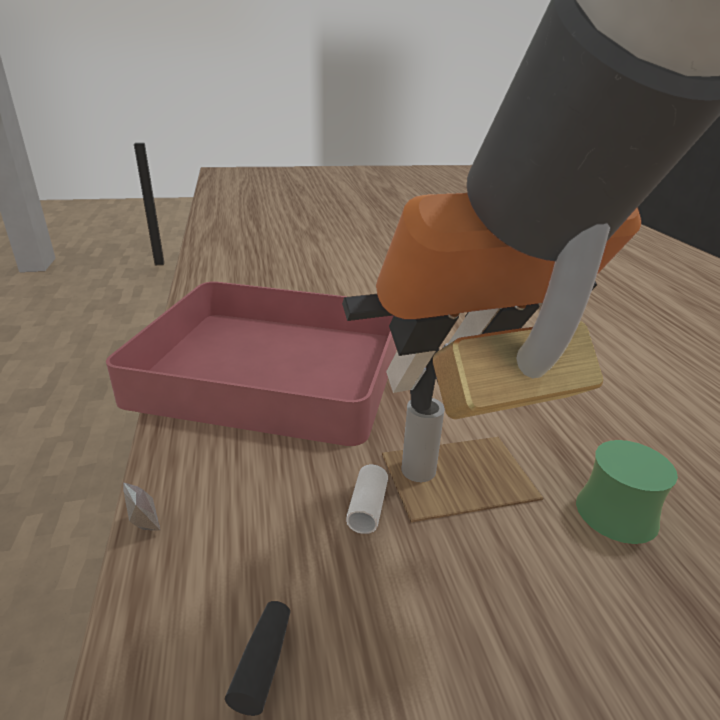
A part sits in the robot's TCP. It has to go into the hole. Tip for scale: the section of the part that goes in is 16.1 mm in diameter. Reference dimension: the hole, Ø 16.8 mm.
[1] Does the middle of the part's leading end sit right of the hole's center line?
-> no
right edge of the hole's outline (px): (439, 408)
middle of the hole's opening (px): (425, 406)
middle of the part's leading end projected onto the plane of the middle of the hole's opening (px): (420, 411)
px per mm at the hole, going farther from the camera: 0.9
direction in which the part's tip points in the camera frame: [0.01, 0.85, 0.52]
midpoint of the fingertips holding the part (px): (422, 377)

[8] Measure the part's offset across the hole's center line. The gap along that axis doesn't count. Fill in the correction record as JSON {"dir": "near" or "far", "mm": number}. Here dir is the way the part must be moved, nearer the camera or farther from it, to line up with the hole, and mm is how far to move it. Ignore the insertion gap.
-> {"dir": "far", "mm": 5}

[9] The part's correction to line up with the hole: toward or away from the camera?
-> Away
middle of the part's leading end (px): (420, 404)

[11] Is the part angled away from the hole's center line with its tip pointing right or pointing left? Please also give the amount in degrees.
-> right, 2°
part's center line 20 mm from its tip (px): (422, 377)
